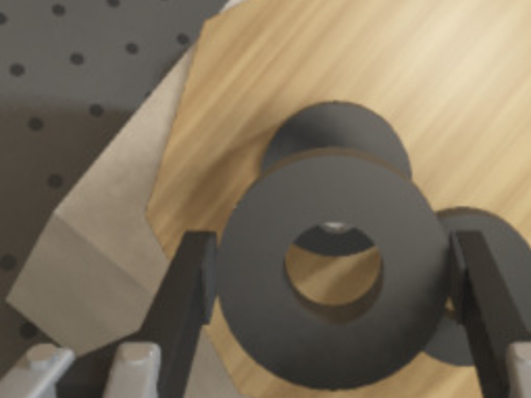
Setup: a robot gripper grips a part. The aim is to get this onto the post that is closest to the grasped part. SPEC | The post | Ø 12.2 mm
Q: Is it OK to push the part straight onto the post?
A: Yes. It's lined up and straight, so guide it straight on.
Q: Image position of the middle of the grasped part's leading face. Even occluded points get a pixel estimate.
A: x=333, y=257
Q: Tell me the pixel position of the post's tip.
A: x=336, y=212
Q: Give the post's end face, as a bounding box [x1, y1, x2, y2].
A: [321, 197, 351, 227]
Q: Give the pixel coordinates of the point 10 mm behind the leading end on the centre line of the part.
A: x=333, y=270
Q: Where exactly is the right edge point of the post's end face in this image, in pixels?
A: x=351, y=212
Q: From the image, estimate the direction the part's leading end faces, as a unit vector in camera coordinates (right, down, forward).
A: [0.00, -0.01, 1.00]
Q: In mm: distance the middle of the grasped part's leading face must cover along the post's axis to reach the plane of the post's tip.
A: Hard to tell when looking along the axis: about 29 to 53 mm. A side view would help.
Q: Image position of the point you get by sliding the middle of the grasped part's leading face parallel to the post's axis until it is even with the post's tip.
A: x=333, y=216
